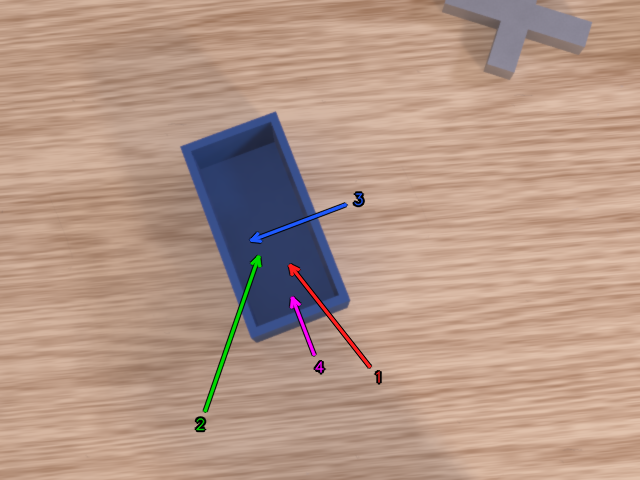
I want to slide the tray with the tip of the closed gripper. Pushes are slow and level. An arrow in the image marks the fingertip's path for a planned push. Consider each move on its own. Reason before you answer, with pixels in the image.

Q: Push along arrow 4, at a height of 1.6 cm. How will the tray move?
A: Center of mass: [266, 230]
Path: [314, 354] to [292, 298]
The line of the push goes through the center of mass.
That leaves almost no lever to turn it.
Answer: It slides along with almost no turn.

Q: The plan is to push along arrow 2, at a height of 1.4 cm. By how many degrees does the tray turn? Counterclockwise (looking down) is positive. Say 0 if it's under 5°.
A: Center of mass: [266, 230]
Path: [205, 410] to [258, 257]
The line of the push goes through the center of mass.
The fingertip meets that side 51° from head-on, so it slides along it, and the force ends up right of the center of mass.
That turns it counterclockwise.
Answer: 19
